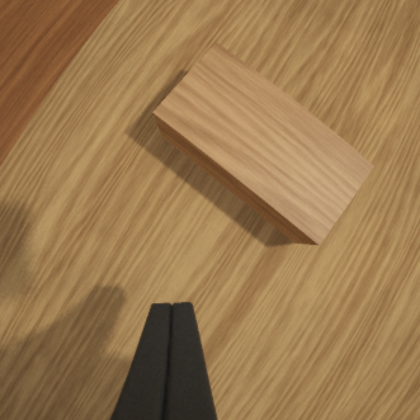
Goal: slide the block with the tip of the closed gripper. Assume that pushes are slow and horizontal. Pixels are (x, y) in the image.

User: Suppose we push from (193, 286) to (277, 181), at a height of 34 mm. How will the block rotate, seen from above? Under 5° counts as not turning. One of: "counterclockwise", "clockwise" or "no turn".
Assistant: counterclockwise
